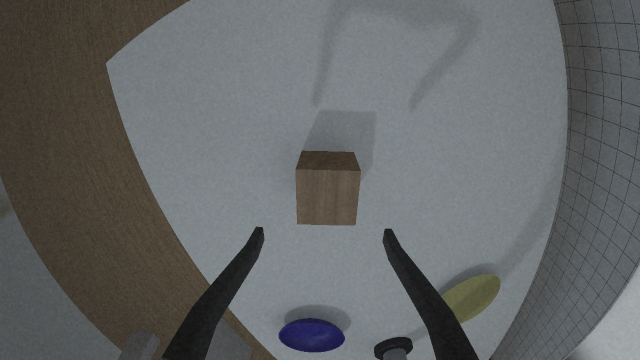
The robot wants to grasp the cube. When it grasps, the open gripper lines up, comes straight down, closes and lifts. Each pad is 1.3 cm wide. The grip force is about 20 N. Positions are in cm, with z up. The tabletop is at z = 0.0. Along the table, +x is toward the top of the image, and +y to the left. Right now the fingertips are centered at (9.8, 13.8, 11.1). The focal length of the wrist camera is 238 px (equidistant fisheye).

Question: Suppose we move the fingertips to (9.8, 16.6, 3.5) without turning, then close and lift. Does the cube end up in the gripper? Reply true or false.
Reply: false

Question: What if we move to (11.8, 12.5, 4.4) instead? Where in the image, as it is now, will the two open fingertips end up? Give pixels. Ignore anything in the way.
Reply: (290, 174) and (383, 176)
